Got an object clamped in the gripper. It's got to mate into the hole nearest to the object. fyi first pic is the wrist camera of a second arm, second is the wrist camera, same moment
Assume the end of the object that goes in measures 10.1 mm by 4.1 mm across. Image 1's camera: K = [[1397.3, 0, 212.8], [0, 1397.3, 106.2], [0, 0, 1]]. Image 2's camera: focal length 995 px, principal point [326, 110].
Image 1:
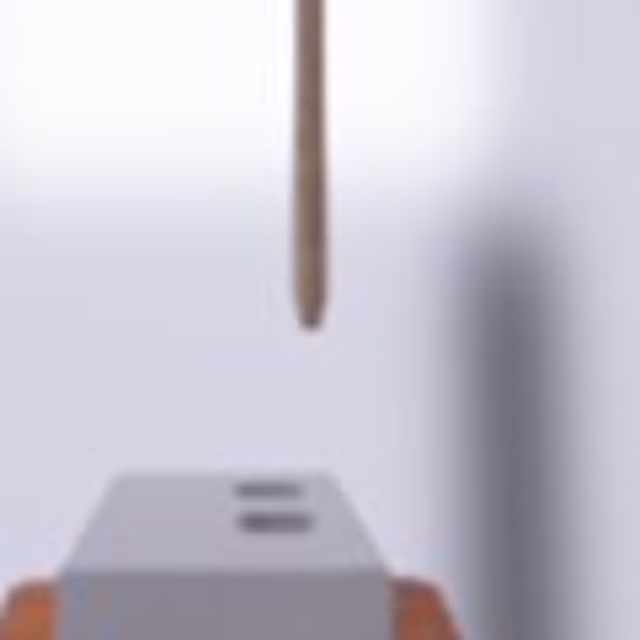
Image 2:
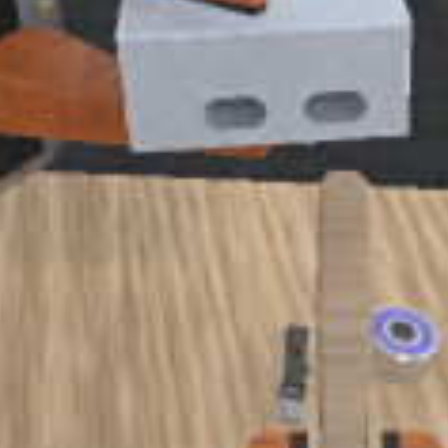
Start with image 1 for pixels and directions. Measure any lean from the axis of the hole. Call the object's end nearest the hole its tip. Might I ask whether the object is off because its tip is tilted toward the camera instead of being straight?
No
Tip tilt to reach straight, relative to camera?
6.5° toward the camera.
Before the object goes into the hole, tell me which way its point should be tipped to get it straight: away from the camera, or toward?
Toward
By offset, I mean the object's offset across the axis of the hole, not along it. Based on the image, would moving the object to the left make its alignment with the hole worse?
No
